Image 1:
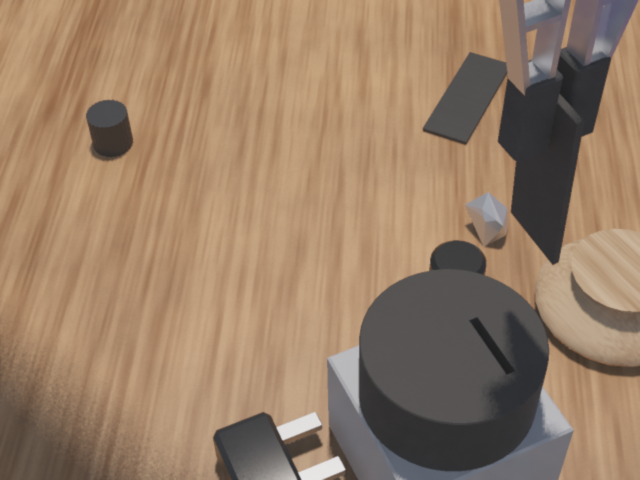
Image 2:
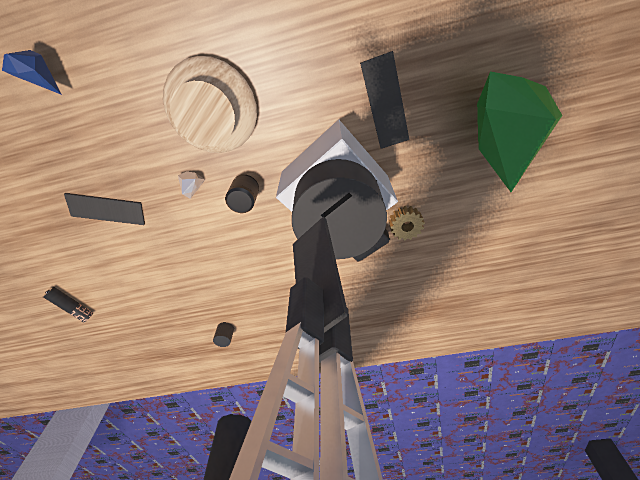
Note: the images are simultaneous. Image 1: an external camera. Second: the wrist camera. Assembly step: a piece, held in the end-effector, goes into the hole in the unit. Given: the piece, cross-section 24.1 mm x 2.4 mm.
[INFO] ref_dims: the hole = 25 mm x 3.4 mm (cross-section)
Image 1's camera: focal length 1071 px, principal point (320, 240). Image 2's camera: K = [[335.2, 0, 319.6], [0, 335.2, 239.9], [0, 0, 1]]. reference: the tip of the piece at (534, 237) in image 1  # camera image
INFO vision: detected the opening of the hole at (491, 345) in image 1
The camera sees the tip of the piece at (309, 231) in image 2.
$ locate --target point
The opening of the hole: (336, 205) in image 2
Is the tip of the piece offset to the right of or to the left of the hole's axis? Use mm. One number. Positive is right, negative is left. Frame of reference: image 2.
-16.5

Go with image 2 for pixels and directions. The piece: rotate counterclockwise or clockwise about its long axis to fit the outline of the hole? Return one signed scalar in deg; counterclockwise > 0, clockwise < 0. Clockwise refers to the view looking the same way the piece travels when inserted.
-2

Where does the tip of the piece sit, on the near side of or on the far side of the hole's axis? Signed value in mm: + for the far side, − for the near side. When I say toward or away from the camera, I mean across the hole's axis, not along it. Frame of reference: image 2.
-6.5

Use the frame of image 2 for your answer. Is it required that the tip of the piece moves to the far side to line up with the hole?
Yes

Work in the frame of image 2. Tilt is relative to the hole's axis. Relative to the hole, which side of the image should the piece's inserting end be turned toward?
Right

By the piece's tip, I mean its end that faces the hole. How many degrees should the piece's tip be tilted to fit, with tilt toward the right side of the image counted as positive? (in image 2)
6°

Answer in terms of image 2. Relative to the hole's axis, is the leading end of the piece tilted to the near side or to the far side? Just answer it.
Near side

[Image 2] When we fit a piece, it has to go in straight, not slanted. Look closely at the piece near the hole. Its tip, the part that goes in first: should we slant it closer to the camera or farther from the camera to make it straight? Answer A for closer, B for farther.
B
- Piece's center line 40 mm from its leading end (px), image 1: (545, 157)
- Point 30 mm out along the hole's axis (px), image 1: (501, 291)
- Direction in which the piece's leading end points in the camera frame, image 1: [0.08, 0.57, 0.82]
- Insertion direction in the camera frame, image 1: [0.02, 0.65, 0.76]
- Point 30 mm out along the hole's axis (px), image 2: (338, 230)
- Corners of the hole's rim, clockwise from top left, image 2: (320, 215), (349, 192), (352, 195), (323, 218)
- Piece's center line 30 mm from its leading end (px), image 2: (314, 267)
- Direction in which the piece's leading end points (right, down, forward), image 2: [-0.11, -0.59, 0.80]
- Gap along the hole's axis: 40.1 mm
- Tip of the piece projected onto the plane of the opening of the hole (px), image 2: (310, 197)
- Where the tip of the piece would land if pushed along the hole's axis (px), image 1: (518, 312)

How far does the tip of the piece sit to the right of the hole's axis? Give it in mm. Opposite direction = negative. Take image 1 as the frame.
6.9

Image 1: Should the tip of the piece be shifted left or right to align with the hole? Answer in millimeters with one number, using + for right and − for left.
-6.9
